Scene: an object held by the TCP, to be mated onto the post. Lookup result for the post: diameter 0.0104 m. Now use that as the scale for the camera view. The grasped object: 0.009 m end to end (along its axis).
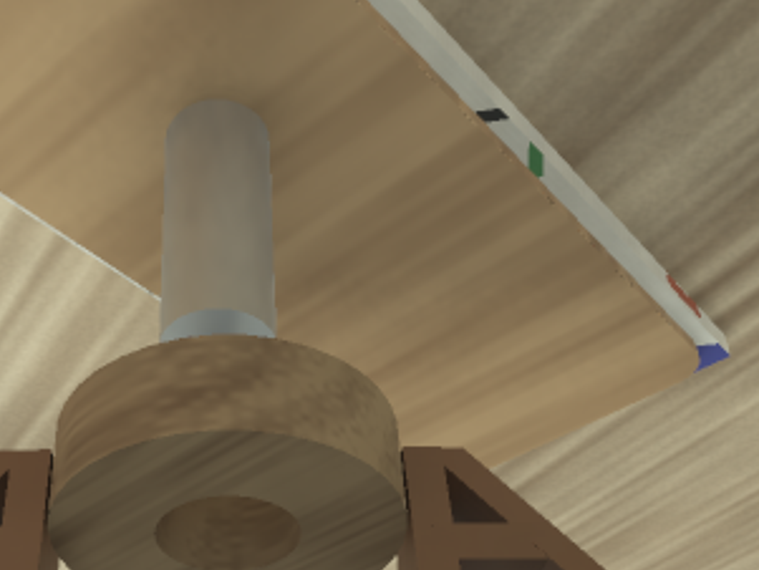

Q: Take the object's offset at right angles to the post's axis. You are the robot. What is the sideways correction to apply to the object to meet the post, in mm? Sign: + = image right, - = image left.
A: -1 mm
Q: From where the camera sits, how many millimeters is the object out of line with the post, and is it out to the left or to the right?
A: 1 mm, to the right
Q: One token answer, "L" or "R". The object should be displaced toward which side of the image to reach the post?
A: L
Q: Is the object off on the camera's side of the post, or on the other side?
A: the camera's side
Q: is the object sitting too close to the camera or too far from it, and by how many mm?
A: too close to the camera, 2 mm
